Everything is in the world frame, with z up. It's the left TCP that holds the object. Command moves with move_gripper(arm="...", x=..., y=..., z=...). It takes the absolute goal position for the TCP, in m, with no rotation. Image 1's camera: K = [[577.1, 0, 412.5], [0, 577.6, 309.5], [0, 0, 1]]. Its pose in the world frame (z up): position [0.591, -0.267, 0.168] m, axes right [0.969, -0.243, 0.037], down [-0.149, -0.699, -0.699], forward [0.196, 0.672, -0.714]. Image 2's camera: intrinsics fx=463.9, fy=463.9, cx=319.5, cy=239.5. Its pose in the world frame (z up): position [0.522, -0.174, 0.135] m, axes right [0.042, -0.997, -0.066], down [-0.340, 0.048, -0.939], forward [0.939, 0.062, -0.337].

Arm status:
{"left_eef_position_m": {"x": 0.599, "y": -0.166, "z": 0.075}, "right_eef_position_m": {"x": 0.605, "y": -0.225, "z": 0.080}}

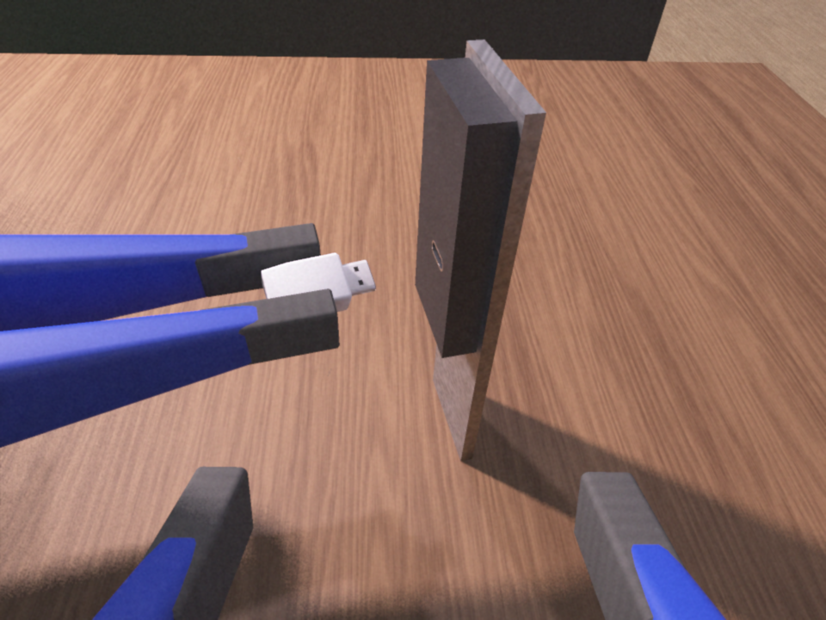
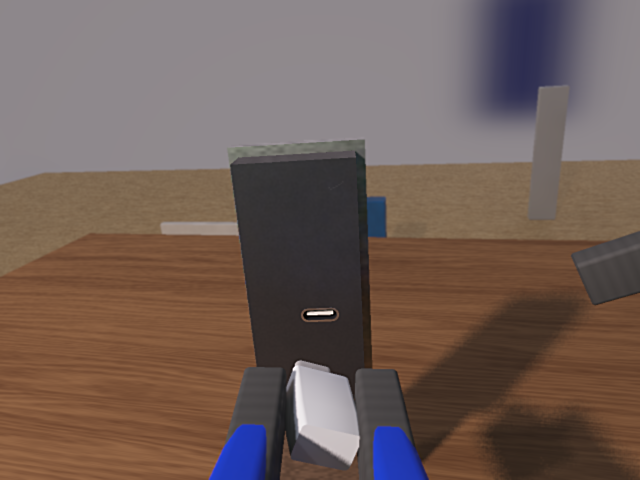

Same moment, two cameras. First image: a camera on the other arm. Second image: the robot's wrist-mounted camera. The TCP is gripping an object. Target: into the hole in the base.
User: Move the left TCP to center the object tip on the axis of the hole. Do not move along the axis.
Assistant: move_gripper(arm="left", x=0.599, y=-0.167, z=0.079)
